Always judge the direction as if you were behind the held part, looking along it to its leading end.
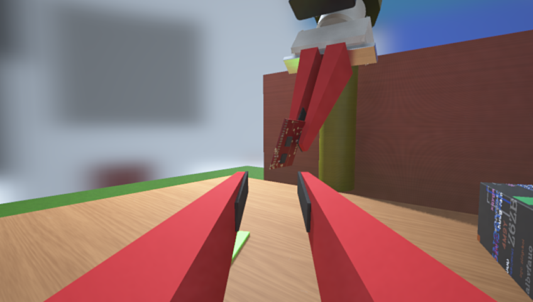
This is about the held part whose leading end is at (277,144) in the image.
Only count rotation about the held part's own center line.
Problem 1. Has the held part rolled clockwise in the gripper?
no
